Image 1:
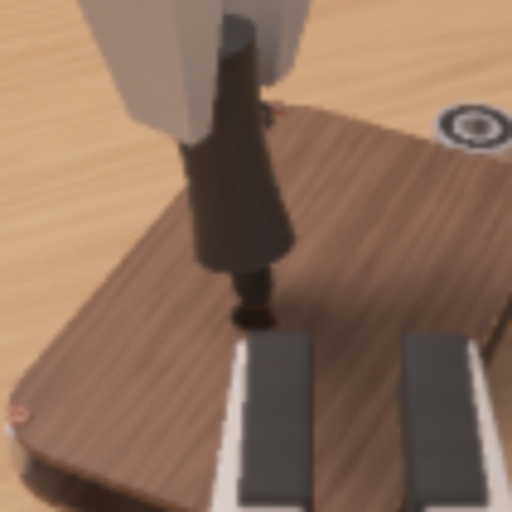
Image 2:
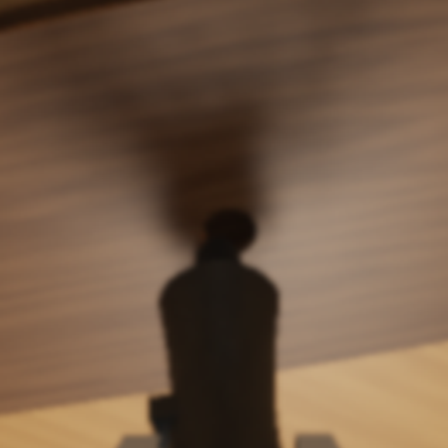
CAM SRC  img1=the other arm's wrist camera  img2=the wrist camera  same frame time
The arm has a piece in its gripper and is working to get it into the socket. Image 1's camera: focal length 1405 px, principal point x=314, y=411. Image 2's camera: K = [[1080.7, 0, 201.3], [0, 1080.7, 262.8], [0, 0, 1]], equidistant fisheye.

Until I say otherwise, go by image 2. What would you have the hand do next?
Tilt the piece's rear end 13° toward the camera, pivoting on its leading end. Shift the piece 2.3 mm right and 1.4 mm toward the camera. Then push it straight in.
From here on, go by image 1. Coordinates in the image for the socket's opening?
x=254, y=316
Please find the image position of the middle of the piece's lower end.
x=256, y=296
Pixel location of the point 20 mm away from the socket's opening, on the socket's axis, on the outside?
x=256, y=239
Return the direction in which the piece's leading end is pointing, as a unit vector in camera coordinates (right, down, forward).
[0.15, 0.76, 0.63]
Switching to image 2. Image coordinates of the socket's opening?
x=230, y=232
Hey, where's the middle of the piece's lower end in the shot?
x=217, y=248
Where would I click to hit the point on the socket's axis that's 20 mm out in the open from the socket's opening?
x=231, y=298
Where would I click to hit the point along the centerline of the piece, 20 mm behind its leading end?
x=220, y=338
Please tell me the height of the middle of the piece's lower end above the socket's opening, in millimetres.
3.2 mm
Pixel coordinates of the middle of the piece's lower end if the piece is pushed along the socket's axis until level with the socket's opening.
x=217, y=239
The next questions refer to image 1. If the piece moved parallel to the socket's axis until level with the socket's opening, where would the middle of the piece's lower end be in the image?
x=255, y=307
